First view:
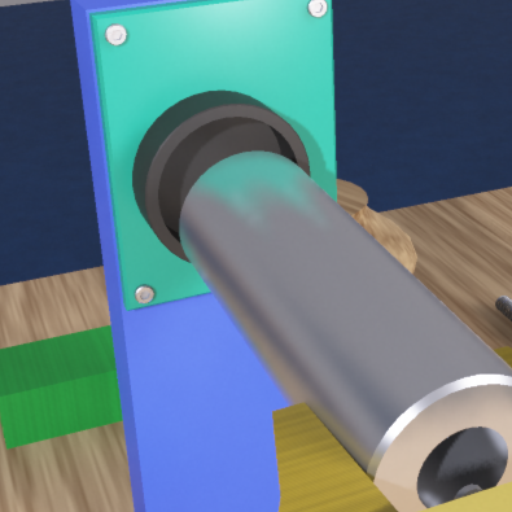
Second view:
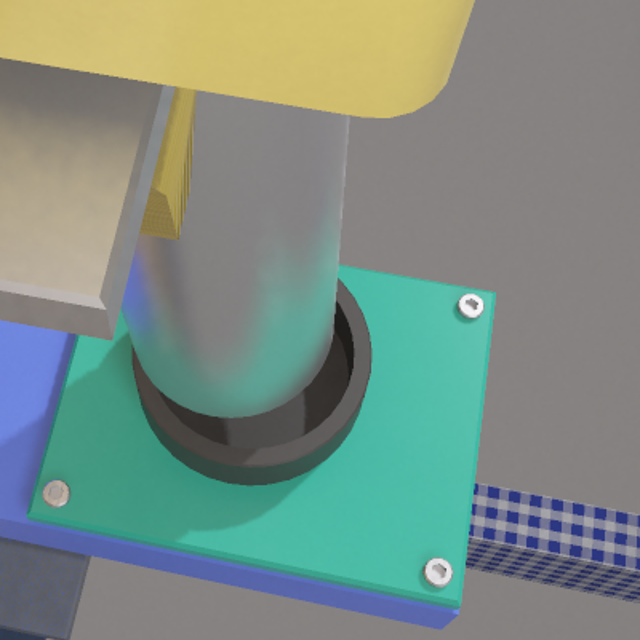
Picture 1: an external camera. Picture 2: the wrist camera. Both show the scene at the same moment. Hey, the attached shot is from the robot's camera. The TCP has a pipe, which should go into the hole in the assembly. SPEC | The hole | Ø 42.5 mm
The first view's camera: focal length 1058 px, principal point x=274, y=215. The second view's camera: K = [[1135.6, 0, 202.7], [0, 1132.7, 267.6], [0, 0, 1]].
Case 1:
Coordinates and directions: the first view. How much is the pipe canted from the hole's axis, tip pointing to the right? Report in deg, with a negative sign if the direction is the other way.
-0.1

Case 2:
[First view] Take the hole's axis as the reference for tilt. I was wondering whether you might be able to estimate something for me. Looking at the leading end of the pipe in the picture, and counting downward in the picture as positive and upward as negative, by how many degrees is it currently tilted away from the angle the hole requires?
-2.7°

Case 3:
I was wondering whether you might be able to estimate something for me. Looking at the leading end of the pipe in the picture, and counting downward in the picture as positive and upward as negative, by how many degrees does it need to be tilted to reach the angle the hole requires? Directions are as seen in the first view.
+2.7°

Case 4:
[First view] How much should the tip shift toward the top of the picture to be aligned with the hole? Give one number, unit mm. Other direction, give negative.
+4.0

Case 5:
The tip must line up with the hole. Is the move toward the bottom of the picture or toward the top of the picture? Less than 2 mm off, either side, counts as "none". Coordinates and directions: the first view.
up
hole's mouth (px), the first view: x=230, y=188
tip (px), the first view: x=248, y=218
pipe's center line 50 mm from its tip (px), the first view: x=321, y=304
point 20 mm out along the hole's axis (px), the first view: x=254, y=213
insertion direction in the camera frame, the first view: [-0.36, -0.36, 0.86]
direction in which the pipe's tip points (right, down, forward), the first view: [-0.36, -0.40, 0.84]
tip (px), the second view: x=232, y=321
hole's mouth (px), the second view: x=251, y=349
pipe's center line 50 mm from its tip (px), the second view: x=216, y=196
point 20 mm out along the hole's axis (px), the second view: x=252, y=311
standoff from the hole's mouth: 13.8 mm
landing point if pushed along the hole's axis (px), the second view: x=232, y=346
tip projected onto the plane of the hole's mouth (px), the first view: x=231, y=201
